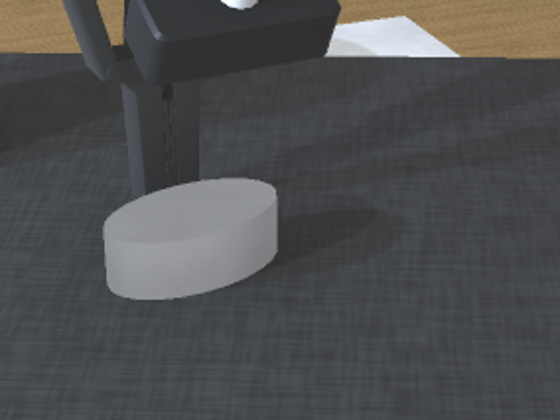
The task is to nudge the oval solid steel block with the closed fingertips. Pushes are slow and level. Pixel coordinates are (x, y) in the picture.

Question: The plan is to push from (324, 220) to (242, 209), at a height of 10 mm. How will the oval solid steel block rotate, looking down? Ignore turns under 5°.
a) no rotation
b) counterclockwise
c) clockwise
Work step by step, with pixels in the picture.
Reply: In the picture, it goes mostly left.
The center of mass is at (192, 237).
The push's line passes above the center of mass.
Pushing left, above the center of mass, turns it counterclockwise.
Answer: b
